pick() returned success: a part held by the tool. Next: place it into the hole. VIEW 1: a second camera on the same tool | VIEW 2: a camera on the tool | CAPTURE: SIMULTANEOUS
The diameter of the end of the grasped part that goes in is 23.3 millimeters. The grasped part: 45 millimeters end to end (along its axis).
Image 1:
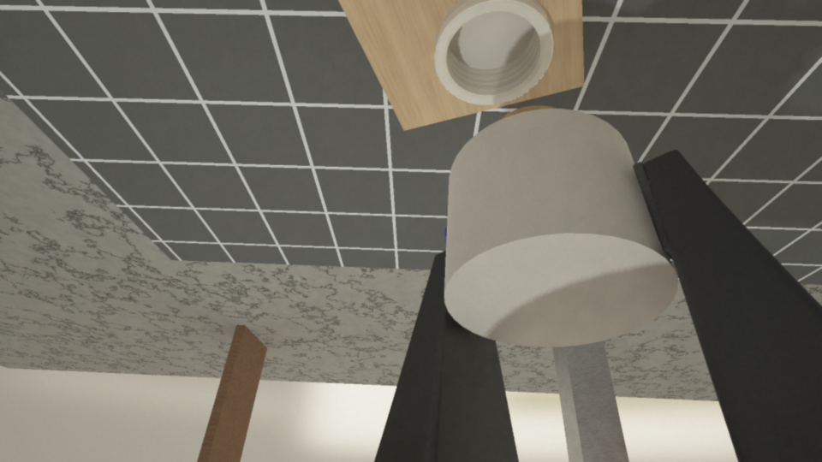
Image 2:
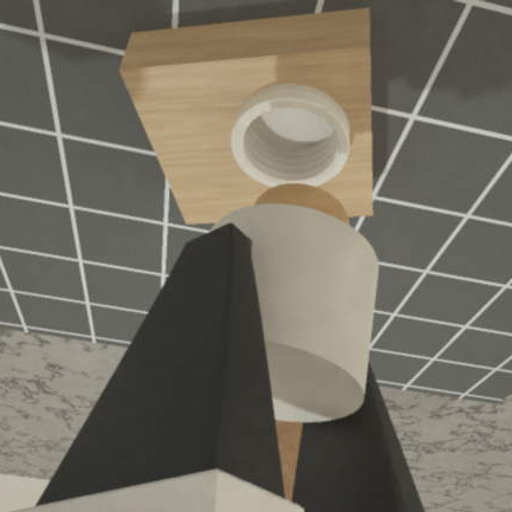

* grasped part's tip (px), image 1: (530, 143)
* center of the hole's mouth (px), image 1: (492, 59)
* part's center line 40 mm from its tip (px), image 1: (550, 278)
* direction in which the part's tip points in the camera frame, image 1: [0.09, -0.77, 0.63]
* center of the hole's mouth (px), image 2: (289, 149)
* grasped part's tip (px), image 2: (301, 215)
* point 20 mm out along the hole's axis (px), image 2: (285, 203)
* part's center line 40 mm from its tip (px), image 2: (270, 363)
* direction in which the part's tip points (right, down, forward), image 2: [0.18, -0.86, 0.49]
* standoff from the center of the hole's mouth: 30 mm
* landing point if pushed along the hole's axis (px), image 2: (306, 129)
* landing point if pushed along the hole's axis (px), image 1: (518, 68)
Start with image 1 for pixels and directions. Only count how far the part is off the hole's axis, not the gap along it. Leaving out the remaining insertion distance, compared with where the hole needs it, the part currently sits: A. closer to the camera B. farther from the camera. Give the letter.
B
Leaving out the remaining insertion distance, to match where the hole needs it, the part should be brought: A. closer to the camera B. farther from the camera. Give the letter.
A
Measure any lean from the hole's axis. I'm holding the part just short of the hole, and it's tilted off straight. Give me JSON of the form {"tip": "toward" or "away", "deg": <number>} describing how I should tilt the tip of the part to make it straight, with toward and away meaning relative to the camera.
{"tip": "toward", "deg": 6}
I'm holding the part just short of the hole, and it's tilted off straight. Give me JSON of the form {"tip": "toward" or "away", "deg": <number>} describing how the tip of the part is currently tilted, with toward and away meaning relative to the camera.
{"tip": "away", "deg": 6}
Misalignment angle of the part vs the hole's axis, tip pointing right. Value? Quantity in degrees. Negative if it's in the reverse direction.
1
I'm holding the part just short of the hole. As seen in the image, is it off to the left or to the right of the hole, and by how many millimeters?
To the right, 7 mm
